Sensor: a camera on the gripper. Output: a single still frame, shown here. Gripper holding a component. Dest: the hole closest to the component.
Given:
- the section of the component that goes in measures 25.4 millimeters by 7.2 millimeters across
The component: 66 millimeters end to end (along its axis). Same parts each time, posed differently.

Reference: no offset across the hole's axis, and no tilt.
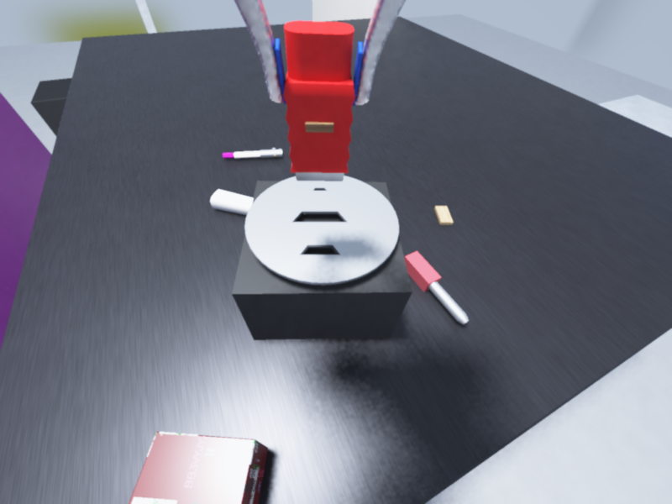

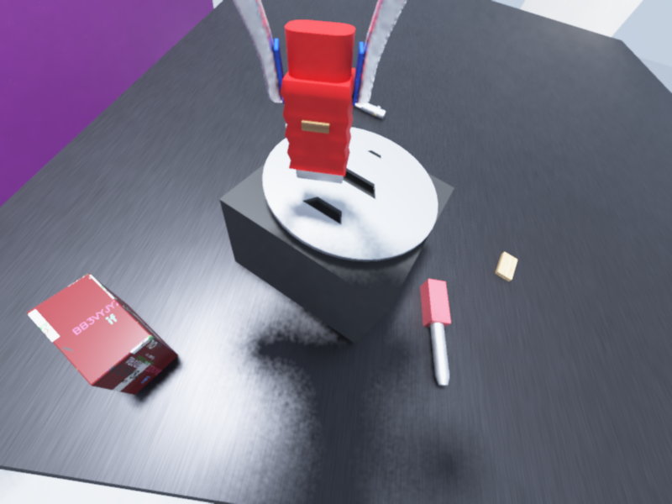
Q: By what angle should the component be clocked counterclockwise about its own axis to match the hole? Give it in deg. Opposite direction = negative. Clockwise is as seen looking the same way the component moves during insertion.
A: -22

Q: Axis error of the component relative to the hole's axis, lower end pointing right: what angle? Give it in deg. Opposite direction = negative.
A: 9

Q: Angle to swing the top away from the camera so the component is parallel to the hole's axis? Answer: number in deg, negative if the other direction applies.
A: -7
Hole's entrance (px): (325, 208)
